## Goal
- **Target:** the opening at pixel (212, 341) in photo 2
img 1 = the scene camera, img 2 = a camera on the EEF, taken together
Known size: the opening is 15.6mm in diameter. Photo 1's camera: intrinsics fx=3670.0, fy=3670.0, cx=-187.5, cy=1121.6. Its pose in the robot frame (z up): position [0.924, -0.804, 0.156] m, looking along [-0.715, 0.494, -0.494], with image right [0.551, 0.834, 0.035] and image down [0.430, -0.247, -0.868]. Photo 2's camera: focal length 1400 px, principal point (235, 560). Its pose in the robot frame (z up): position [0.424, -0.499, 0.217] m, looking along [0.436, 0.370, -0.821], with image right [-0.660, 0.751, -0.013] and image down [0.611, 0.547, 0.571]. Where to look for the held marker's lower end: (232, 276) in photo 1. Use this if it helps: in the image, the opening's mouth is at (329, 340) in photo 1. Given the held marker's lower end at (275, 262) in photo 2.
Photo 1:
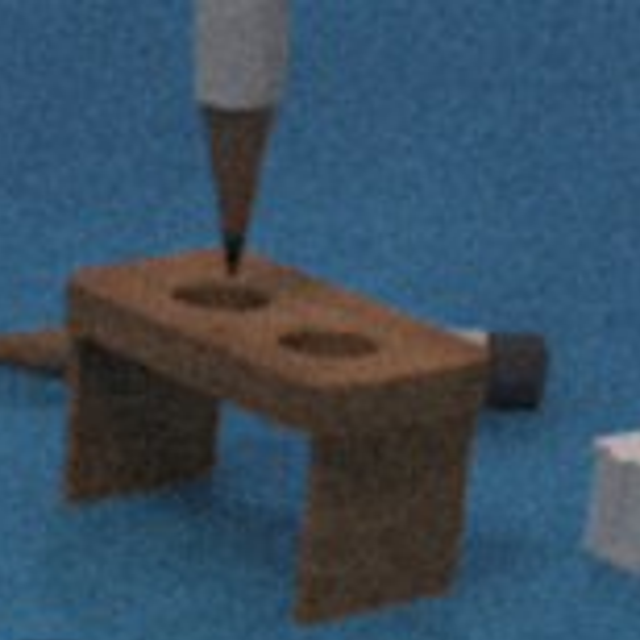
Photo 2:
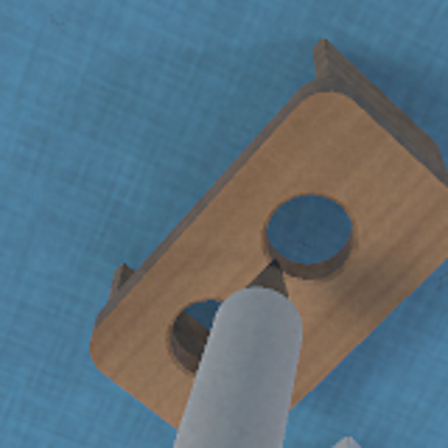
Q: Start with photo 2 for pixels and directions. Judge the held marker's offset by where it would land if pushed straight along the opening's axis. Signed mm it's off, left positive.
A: -11 mm

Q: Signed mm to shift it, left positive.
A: 11 mm

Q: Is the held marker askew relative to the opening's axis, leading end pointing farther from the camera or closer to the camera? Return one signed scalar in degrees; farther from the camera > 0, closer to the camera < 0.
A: 2

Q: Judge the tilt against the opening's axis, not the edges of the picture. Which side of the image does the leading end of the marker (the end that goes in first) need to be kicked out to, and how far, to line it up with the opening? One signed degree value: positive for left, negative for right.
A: 6°

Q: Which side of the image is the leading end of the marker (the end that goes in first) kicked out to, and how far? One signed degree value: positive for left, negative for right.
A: -6°

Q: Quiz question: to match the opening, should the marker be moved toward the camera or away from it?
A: Away from it

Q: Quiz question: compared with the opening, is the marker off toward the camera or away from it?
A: Toward it

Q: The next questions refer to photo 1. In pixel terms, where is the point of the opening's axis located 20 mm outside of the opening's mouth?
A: (342, 211)

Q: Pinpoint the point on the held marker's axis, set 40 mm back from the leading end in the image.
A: (240, 22)

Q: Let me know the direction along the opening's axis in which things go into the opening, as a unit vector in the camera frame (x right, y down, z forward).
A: [-0.04, 0.87, 0.49]

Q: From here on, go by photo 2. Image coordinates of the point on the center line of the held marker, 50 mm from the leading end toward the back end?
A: (243, 386)

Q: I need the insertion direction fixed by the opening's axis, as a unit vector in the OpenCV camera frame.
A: [0.01, -0.57, 0.82]

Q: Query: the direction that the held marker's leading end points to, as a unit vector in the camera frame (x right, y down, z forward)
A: [0.11, -0.53, 0.84]

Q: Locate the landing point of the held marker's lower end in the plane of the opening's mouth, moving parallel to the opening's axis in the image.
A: (274, 251)

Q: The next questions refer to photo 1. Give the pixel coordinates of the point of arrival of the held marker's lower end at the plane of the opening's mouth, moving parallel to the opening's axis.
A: (229, 307)

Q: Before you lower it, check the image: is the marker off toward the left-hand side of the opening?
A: Yes

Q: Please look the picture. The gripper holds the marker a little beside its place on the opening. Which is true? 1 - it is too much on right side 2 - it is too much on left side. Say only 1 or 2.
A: 2
